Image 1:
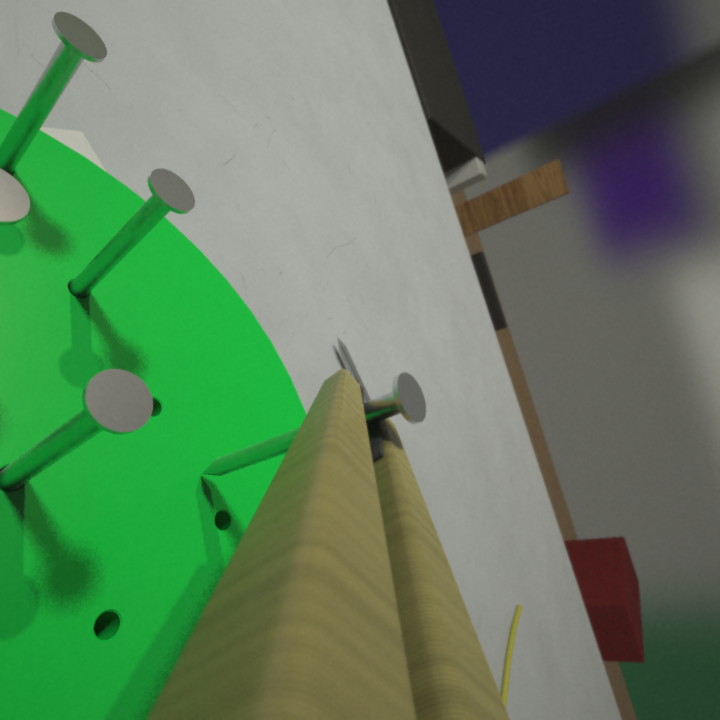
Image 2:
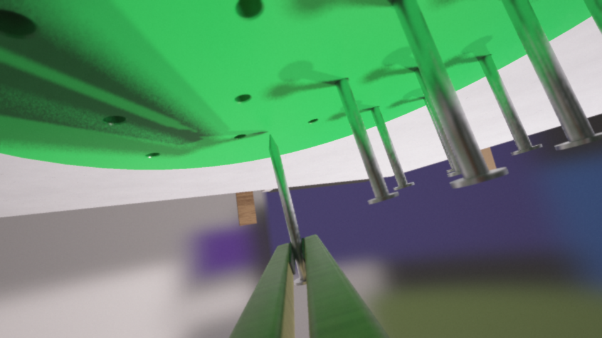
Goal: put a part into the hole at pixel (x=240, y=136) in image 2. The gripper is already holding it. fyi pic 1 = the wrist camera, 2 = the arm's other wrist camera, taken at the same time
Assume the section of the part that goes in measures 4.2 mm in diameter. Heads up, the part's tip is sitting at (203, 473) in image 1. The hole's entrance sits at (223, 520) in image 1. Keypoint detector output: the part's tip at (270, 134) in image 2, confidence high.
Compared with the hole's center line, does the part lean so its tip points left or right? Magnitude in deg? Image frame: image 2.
3 degrees right
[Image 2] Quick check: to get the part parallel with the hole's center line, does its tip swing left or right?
Left
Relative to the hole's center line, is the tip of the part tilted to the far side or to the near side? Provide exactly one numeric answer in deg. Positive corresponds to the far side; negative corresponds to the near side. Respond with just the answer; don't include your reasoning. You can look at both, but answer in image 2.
1
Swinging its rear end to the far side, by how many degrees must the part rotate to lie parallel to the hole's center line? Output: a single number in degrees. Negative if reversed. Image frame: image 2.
1
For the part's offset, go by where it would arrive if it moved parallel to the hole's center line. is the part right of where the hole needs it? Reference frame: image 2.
yes
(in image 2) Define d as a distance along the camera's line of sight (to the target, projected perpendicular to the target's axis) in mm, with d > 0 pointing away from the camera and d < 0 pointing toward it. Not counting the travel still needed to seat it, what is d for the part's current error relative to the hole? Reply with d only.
3.4
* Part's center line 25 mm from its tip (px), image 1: (274, 447)
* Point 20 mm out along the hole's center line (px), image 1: (278, 500)
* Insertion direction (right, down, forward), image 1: [-0.76, 0.40, 0.51]
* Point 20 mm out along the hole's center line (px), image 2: (253, 183)
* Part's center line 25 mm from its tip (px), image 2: (284, 191)
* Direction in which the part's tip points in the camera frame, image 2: [-0.25, -0.95, 0.17]
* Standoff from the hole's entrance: 1.3 mm
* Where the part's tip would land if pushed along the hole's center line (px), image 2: (269, 131)
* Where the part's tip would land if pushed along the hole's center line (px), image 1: (200, 474)
